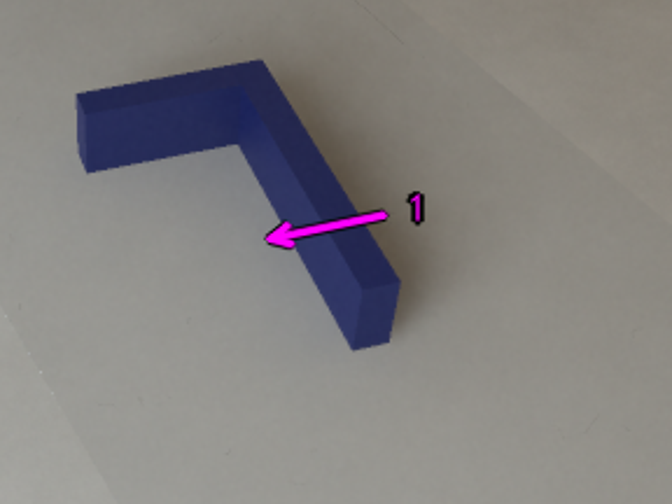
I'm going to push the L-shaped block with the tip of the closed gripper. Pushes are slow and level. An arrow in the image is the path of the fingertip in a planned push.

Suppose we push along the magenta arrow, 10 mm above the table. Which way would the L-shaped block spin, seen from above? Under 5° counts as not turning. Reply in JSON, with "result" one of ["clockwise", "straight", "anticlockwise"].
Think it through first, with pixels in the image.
The push goes from (383, 215) to (270, 238).
In the image, it goes mostly left.
The center of mass is at (252, 167). Projected to the push's height, it's at (252, 177).
The push's line passes below the center of mass.
Pushing left, below the center of mass, turns it clockwise.
Answer: {"result": "clockwise"}
